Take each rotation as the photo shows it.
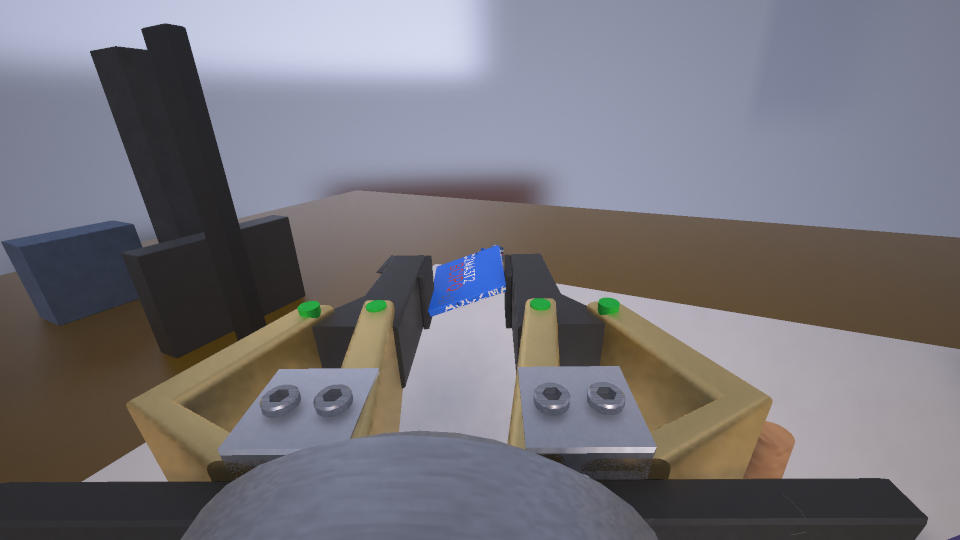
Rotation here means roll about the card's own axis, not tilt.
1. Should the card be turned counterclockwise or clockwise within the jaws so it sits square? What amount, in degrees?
clockwise, 19°
